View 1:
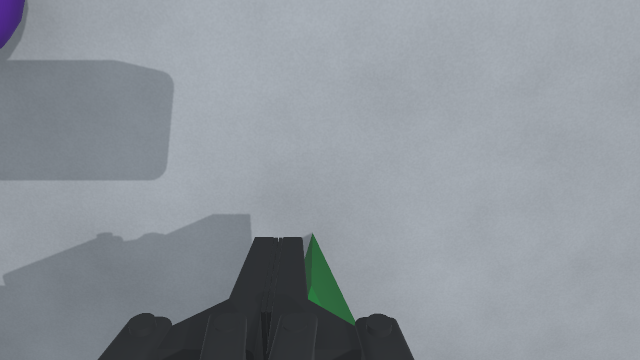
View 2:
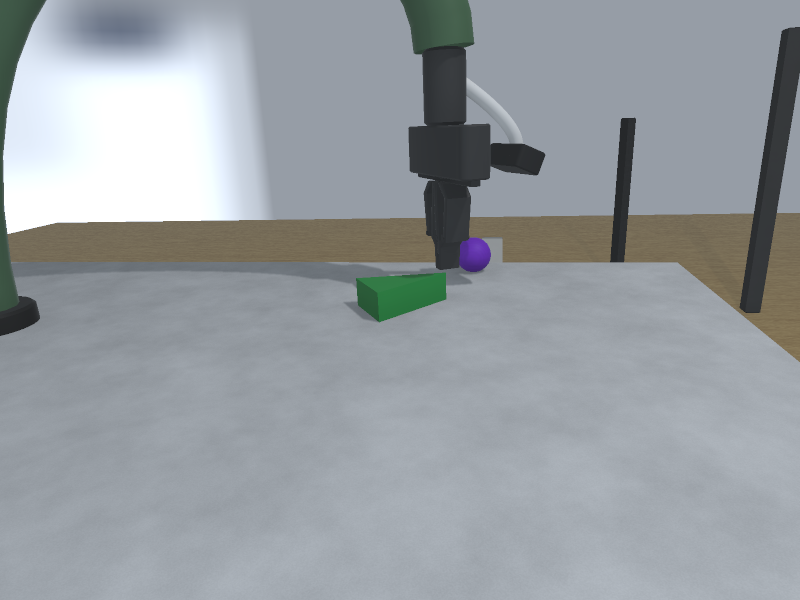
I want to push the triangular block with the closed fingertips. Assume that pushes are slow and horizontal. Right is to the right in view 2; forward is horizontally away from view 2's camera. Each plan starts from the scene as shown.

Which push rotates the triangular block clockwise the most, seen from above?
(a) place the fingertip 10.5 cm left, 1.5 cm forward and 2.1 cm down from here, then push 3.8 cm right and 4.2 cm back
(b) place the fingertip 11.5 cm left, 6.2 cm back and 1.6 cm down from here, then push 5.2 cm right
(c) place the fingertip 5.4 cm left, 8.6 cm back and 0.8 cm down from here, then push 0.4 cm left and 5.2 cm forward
(c)

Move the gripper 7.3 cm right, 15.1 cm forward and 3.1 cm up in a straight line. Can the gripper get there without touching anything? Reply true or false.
true

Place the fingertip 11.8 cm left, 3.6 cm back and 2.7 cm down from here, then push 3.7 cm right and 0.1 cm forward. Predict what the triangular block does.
It slides along with almost no turn.

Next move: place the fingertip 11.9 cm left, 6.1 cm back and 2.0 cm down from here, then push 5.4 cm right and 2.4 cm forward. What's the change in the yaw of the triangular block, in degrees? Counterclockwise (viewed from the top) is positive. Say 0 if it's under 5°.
0

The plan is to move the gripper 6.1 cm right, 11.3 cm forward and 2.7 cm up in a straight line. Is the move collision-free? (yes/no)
yes

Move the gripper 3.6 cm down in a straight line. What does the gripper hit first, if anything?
The triangular block

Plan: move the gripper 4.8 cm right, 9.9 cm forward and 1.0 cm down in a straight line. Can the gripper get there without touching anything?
No

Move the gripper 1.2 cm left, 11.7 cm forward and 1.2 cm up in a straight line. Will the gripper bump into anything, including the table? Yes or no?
No
